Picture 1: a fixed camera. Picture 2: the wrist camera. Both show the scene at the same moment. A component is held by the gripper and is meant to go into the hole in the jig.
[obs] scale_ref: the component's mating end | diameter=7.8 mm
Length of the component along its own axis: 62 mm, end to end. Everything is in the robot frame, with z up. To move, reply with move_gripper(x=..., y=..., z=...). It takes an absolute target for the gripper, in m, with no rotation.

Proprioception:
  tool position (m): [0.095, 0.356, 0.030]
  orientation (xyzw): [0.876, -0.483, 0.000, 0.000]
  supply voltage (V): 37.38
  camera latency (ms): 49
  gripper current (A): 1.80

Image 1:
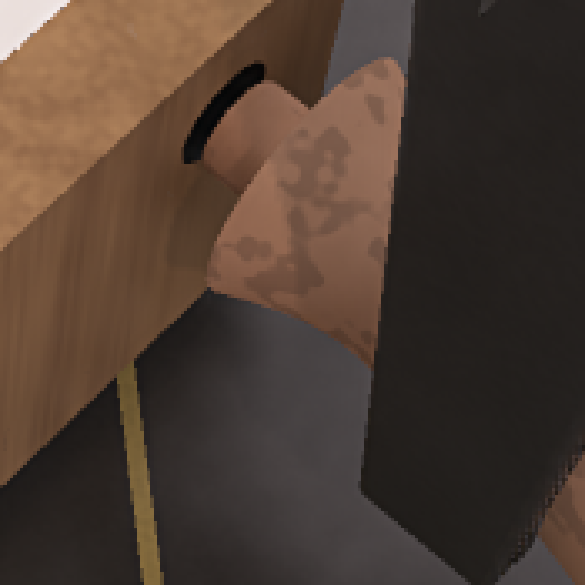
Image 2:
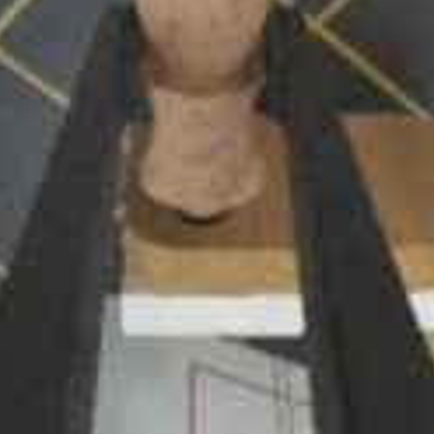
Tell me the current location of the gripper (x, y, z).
[0.095, 0.356, 0.030]
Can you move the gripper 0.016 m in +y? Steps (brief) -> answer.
Now at [0.095, 0.356, 0.030]
Move by [0.000, 0.016, 0.000]
x: 0.095 + 0.000 = 0.095
y: 0.356 + 0.016 = 0.372
z: 0.030 + 0.000 = 0.030
Final answer: move_gripper(x=0.095, y=0.372, z=0.030)
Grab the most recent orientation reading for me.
[0.876, -0.483, 0.000, 0.000]
